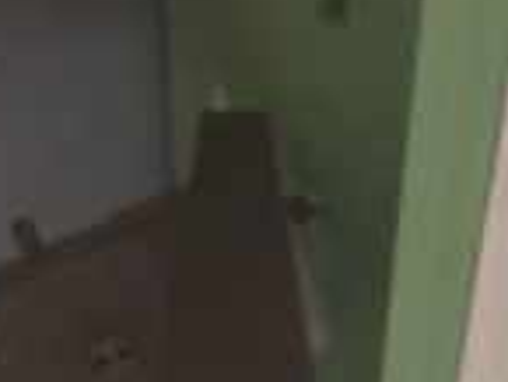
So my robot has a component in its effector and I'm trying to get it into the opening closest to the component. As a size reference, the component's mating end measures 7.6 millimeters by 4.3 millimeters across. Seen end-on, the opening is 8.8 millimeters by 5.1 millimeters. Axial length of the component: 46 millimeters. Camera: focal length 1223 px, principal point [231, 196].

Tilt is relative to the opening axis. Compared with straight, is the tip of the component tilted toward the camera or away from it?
The tip is tilted 4° toward the camera.
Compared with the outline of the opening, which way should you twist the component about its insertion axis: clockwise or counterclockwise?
Twist it clockwise.
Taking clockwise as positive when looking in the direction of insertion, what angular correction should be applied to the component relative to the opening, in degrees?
32°
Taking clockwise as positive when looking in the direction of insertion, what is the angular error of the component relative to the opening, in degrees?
-32°
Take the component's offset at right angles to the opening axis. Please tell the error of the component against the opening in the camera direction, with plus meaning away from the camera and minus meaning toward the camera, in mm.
-4.4 mm
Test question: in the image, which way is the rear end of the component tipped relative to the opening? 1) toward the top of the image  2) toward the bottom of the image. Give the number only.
2
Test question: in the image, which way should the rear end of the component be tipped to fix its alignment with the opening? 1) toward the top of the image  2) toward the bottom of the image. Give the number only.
1
